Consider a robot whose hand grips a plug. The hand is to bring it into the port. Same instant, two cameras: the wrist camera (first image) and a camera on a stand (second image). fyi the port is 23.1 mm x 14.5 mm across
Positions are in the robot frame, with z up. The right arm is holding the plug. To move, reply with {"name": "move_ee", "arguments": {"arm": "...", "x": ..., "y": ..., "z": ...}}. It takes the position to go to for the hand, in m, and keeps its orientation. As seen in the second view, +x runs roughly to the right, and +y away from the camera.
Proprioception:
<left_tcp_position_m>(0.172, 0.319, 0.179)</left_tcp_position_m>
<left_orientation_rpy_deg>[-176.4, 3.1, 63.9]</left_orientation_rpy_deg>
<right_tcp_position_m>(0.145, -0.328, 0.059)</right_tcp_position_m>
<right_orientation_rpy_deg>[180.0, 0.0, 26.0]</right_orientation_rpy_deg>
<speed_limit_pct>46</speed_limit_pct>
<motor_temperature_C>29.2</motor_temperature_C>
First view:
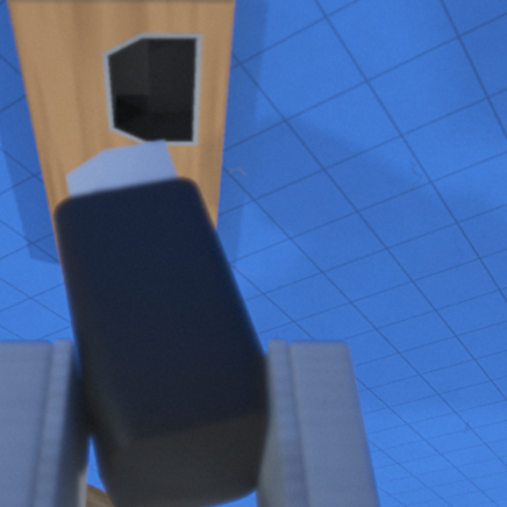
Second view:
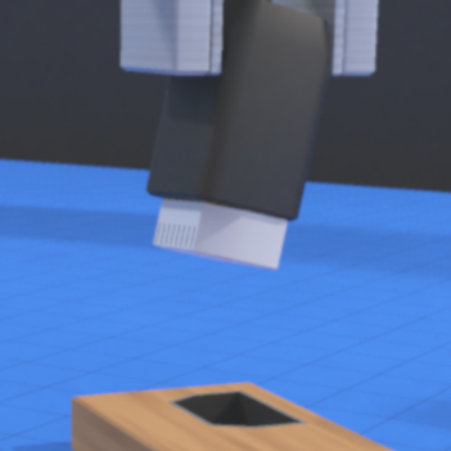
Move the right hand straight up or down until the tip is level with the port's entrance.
{"name": "move_ee", "arguments": {"arm": "right", "x": 0.145, "y": -0.328, "z": 0.033}}
